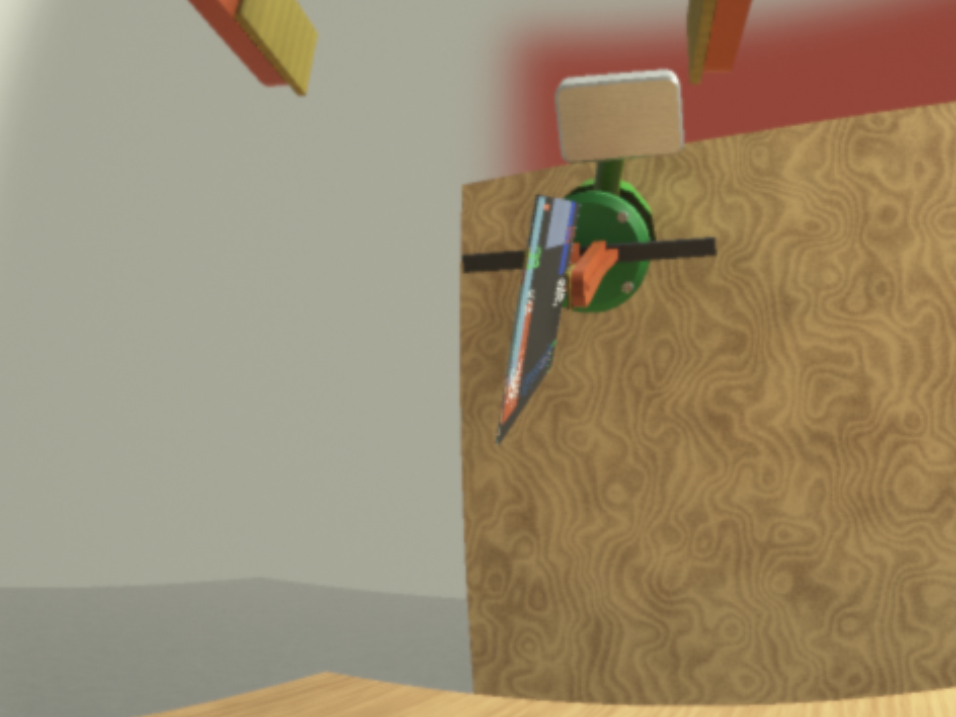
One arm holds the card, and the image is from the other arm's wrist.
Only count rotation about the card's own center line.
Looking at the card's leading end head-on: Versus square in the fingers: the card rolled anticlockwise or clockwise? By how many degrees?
14° clockwise
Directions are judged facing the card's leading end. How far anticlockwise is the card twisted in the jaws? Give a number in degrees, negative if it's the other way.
-14
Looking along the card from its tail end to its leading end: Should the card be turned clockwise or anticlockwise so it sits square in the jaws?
clockwise
